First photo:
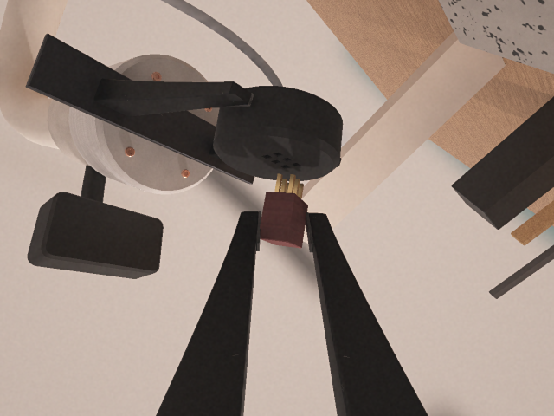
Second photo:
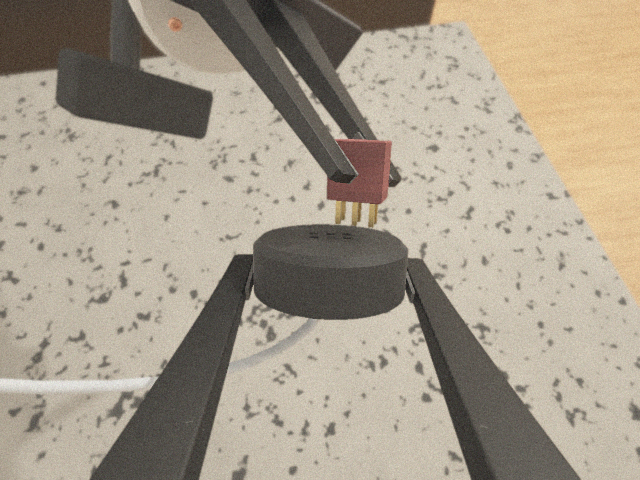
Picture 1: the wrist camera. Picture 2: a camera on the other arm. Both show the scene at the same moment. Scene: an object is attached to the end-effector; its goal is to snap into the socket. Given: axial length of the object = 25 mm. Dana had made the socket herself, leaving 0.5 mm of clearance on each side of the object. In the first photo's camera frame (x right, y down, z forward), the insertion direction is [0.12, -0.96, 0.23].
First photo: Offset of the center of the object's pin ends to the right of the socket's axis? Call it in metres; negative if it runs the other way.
0.0043

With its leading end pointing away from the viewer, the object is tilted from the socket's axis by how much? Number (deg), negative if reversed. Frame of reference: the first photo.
-2

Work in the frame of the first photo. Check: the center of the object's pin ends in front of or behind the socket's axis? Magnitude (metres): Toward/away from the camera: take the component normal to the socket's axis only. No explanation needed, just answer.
0.0065 m behind

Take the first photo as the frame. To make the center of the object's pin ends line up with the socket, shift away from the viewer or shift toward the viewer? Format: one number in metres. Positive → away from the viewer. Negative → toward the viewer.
-0.0065

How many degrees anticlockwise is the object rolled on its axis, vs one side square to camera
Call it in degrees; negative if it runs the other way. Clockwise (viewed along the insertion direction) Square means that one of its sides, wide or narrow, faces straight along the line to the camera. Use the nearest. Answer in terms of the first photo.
22

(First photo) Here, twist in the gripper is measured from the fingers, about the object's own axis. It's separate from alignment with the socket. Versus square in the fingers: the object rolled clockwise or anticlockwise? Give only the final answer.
anticlockwise

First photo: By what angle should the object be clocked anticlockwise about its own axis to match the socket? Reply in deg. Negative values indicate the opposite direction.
19

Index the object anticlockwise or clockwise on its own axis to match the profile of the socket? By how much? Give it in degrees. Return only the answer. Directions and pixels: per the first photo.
19° anticlockwise

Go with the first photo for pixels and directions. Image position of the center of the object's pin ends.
(291, 179)

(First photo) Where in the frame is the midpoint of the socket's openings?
(281, 161)

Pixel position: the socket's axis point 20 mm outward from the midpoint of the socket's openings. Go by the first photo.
(275, 214)

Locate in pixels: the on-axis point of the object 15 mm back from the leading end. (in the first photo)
(284, 217)

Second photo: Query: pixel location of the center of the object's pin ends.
(356, 223)

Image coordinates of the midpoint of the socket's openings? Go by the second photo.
(330, 235)

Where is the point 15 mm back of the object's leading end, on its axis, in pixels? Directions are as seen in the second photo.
(359, 174)

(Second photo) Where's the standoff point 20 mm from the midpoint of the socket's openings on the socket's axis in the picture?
(332, 170)

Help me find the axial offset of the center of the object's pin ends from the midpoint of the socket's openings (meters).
0.0043

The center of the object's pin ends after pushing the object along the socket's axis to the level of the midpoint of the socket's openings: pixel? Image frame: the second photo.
(355, 237)

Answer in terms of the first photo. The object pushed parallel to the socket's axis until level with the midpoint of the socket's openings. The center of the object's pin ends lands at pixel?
(292, 168)
